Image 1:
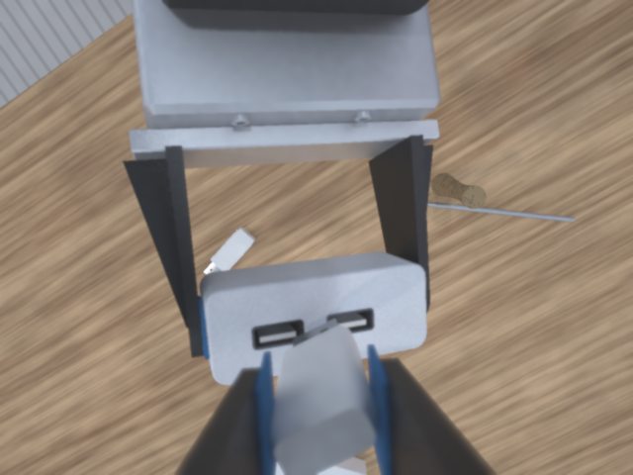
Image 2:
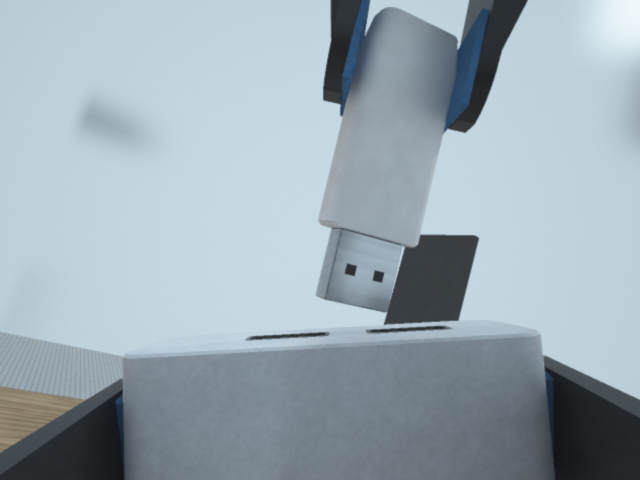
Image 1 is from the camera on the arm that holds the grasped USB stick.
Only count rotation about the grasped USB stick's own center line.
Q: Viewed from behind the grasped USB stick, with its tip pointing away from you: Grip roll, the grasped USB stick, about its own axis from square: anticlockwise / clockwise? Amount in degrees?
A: 23° anticlockwise
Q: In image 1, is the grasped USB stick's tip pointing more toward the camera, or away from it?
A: Away
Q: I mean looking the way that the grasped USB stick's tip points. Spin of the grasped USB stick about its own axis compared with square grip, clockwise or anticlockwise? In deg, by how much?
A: 23° anticlockwise
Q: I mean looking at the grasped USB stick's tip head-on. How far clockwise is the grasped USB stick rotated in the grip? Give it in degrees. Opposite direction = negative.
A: 23
